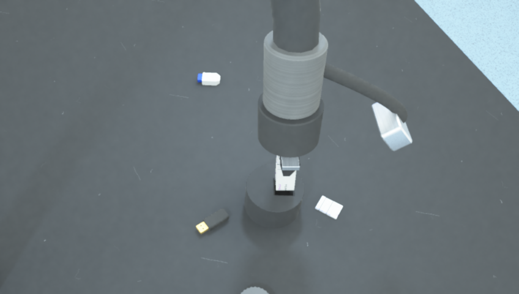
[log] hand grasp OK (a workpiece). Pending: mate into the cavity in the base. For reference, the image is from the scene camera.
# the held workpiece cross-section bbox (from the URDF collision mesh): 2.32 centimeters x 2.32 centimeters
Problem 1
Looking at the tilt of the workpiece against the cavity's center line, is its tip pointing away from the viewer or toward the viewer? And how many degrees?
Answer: Toward, 2°
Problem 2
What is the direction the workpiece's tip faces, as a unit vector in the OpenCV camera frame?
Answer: [-0.01, 0.69, 0.72]
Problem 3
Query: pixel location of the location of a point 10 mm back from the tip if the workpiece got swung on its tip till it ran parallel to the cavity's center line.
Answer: (285, 178)
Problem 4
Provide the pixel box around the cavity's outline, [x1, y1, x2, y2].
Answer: [274, 179, 293, 194]
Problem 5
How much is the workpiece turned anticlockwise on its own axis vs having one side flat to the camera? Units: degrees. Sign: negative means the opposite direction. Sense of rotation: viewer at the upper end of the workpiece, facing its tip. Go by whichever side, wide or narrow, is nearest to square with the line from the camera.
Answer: 7
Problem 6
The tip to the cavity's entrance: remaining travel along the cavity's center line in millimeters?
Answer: 8.5 mm
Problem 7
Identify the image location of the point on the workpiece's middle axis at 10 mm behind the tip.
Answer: (285, 178)
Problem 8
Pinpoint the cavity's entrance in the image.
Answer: (283, 186)
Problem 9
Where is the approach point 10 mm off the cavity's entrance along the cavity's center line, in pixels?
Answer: (284, 182)
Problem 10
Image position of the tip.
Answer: (284, 183)
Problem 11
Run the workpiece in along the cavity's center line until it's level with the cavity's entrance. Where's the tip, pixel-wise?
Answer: (283, 186)
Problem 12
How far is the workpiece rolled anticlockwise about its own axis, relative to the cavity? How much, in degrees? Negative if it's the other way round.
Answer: 0
